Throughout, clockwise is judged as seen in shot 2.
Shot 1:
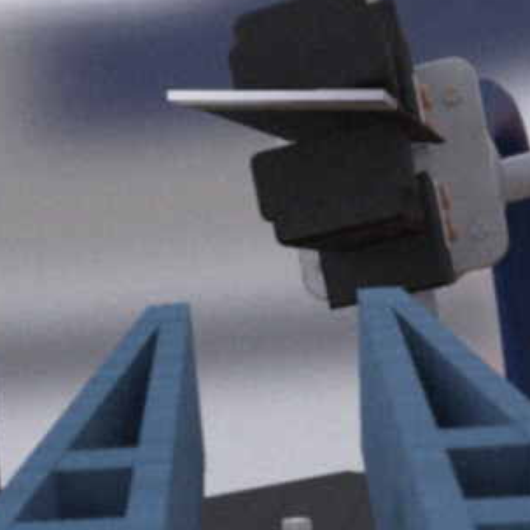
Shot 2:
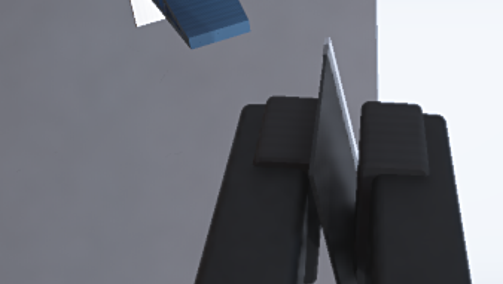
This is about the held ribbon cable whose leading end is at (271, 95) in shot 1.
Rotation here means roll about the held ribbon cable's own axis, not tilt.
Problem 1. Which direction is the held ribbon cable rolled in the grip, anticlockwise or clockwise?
anticlockwise
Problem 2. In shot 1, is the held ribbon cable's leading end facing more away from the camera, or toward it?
toward
